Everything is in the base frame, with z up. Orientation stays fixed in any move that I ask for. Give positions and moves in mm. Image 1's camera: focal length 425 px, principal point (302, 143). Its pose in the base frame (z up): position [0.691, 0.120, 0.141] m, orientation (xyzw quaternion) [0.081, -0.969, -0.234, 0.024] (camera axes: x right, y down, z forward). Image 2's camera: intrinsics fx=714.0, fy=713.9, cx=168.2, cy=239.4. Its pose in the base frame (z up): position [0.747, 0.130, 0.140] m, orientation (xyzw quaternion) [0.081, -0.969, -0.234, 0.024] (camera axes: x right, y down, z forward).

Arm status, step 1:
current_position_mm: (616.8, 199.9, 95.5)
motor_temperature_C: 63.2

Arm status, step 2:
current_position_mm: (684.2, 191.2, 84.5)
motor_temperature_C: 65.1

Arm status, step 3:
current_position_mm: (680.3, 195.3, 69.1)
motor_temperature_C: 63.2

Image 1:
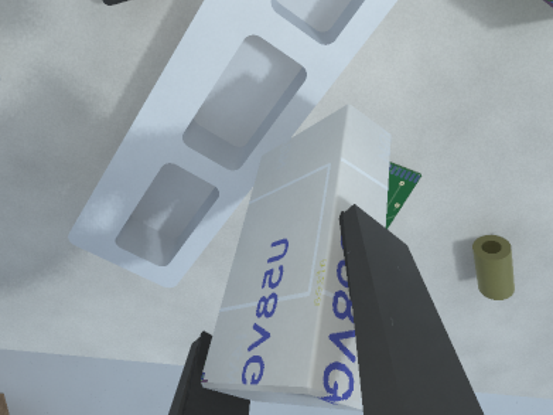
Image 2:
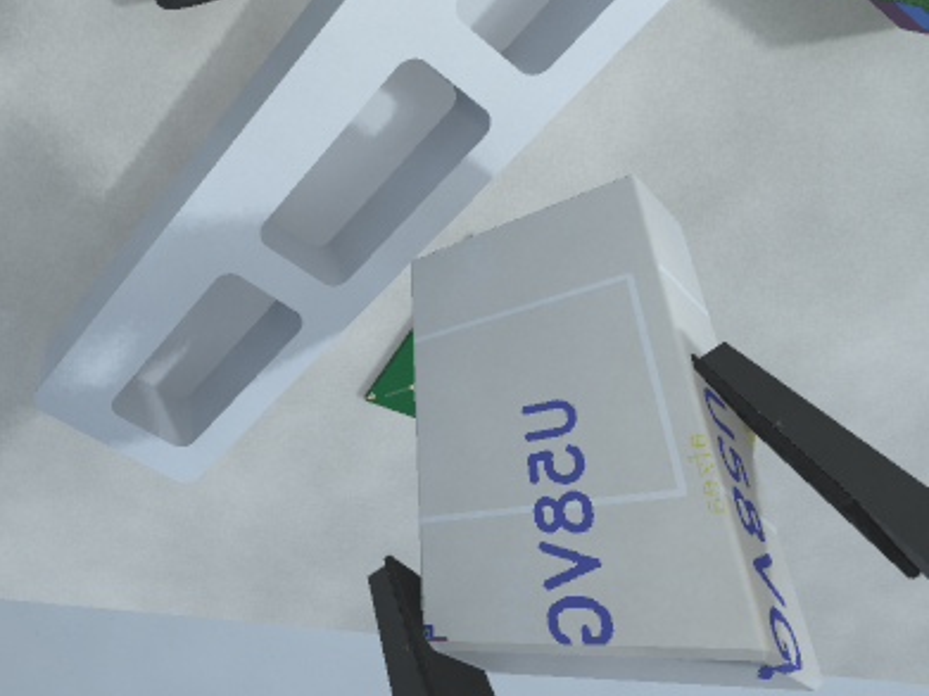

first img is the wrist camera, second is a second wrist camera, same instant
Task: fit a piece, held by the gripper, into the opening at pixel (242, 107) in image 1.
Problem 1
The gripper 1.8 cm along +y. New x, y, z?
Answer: (680.3, 213.3, 69.1)
